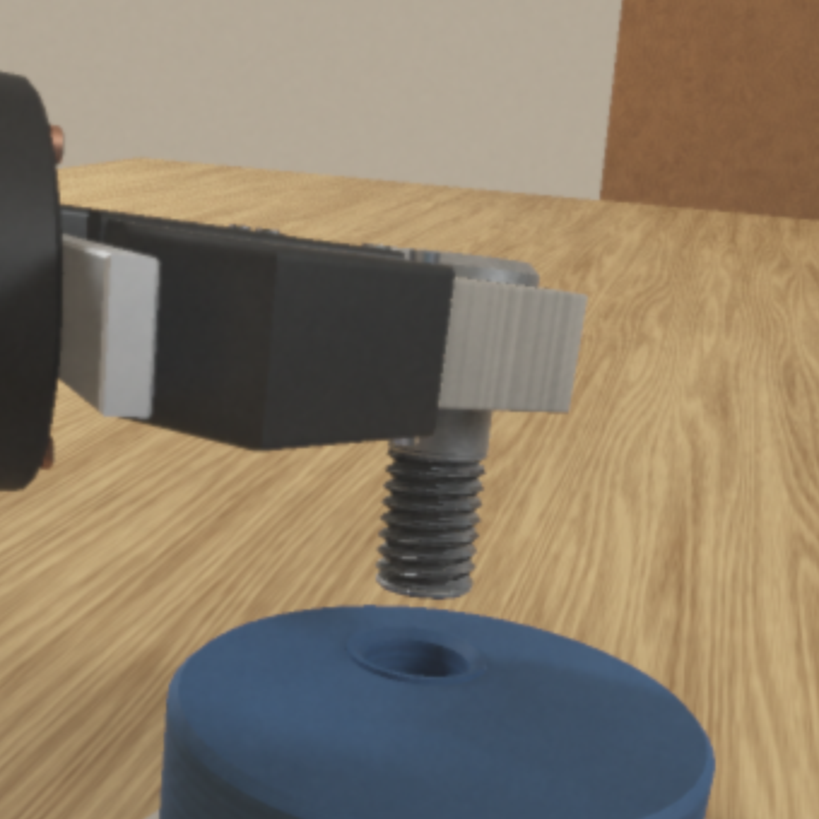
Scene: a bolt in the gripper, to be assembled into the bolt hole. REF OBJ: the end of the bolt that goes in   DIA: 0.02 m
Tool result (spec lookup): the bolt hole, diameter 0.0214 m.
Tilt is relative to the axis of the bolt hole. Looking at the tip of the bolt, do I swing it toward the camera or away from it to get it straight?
Away
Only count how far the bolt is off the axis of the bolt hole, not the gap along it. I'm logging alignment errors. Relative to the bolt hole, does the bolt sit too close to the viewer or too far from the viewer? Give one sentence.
It sits too far from the viewer.
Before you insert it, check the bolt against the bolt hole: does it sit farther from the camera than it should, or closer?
Farther
